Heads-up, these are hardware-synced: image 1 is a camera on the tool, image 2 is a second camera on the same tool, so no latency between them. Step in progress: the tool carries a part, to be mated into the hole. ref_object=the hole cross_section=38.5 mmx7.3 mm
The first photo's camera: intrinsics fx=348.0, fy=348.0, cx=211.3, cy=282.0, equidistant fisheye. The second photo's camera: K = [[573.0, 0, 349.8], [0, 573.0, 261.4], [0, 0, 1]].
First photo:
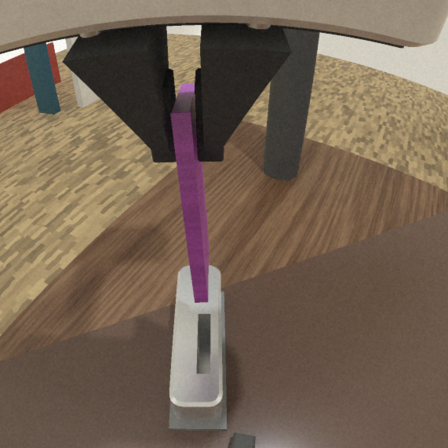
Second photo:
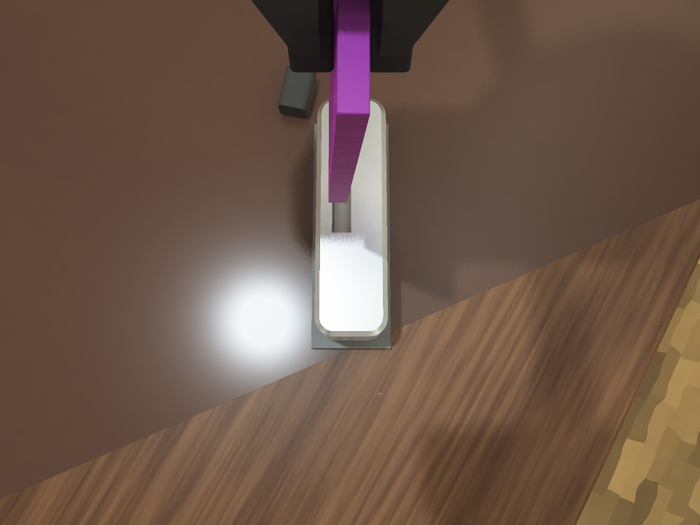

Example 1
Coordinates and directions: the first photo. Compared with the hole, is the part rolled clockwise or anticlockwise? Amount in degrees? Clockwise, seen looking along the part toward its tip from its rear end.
0°
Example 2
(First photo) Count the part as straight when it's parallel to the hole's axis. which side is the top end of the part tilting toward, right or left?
left
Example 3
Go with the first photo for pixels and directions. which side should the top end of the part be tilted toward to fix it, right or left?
right
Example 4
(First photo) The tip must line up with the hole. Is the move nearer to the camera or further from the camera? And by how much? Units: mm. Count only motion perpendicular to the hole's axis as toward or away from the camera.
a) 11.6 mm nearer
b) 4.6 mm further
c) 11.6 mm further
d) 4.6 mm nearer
d
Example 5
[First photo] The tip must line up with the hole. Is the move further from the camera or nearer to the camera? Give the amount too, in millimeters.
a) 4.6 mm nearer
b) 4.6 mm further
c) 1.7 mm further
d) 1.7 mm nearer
a
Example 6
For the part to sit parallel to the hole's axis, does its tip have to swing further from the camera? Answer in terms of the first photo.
yes
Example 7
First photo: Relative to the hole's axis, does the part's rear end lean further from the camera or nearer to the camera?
further
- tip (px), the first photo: x=202, y=271
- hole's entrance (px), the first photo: x=203, y=342
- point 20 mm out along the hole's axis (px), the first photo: x=203, y=323
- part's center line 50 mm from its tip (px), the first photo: x=192, y=167
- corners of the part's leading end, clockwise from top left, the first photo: x=197, y=245, x=208, y=244, x=208, y=302, x=194, y=303
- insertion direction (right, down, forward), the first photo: [0.00, 0.63, 0.78]
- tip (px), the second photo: x=337, y=141
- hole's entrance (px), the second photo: x=341, y=184
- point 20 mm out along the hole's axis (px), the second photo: x=340, y=166
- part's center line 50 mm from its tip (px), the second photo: x=345, y=71
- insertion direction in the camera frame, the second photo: [0.00, 0.18, 0.98]
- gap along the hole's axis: 54.5 mm
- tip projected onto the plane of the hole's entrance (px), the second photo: x=340, y=195
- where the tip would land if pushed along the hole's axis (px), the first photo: x=204, y=335
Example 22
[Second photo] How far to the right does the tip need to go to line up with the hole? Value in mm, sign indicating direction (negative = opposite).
0.5
